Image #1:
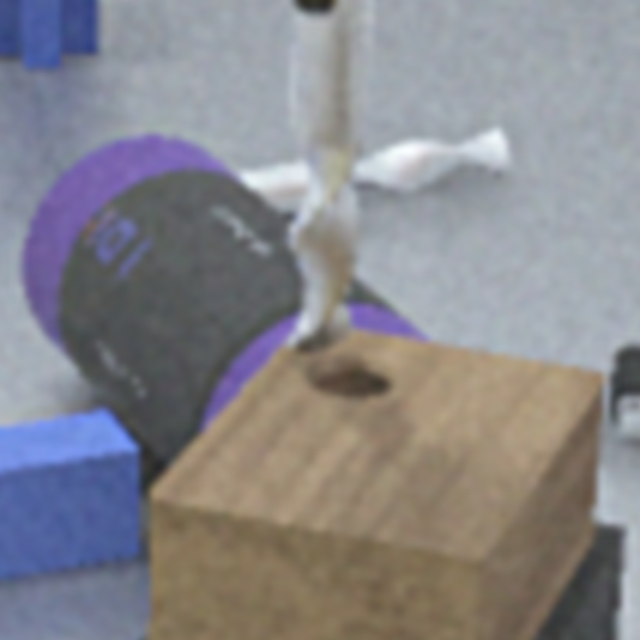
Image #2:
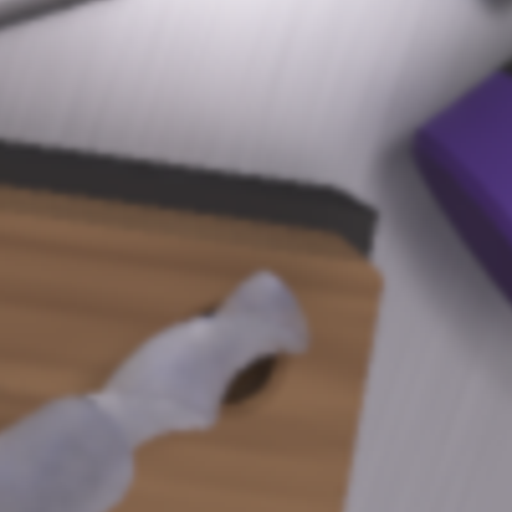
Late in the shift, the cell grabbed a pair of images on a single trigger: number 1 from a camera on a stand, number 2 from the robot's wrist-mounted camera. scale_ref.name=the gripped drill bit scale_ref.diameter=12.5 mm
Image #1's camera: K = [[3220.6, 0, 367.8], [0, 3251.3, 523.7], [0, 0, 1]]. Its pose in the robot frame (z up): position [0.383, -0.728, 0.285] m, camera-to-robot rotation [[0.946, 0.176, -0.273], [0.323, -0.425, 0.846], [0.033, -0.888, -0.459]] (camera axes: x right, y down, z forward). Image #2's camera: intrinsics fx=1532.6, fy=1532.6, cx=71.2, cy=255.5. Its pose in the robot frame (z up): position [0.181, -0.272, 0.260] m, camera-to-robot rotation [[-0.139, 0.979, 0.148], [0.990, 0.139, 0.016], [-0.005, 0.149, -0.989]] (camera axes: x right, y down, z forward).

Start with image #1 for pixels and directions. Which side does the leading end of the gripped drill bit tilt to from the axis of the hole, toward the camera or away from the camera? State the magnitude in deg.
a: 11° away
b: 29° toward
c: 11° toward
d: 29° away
d
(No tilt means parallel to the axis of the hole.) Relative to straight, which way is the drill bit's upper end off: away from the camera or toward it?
Its upper end is off toward the camera.
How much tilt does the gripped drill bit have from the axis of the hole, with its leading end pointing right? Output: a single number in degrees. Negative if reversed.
-1
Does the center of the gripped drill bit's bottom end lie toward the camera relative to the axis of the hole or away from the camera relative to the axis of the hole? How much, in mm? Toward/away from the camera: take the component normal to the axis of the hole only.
8.0 mm away
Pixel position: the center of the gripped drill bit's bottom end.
(319, 337)
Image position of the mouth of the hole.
(352, 377)
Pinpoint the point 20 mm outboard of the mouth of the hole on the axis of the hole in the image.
(356, 270)
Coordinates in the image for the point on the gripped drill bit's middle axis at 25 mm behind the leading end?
(323, 247)
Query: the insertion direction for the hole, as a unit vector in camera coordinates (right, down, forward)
[-0.03, 0.89, 0.46]
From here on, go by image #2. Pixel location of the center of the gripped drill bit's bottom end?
(281, 312)
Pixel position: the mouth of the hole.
(227, 359)
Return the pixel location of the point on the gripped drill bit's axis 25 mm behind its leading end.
(206, 364)
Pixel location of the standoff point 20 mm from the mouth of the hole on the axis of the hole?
(243, 393)
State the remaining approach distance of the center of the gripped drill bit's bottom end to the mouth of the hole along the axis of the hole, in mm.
3.7 mm
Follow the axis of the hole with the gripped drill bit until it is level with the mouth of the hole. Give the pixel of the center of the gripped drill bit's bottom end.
(277, 307)
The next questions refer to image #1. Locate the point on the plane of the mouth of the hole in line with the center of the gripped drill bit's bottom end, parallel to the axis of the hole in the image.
(319, 357)
